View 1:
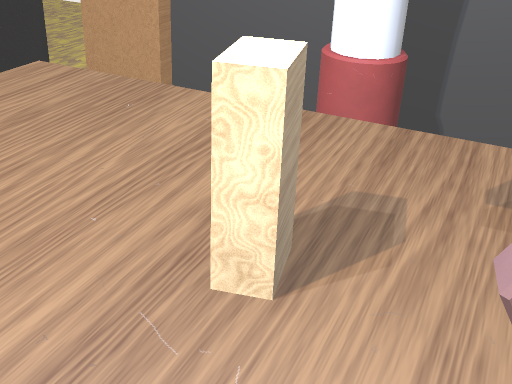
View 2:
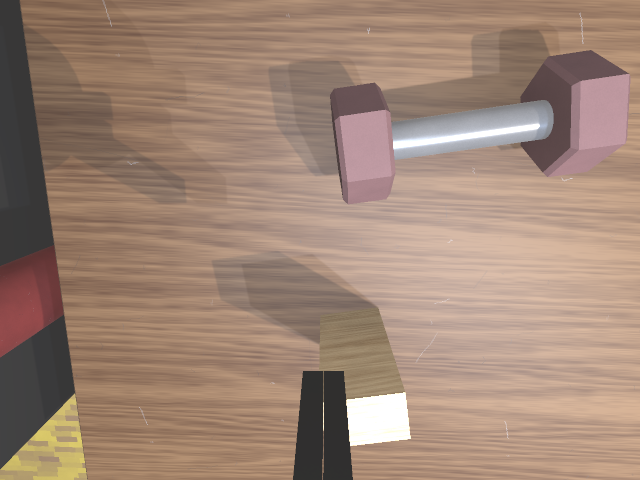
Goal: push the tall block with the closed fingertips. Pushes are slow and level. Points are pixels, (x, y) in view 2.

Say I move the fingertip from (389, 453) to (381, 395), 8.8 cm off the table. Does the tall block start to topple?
Yes
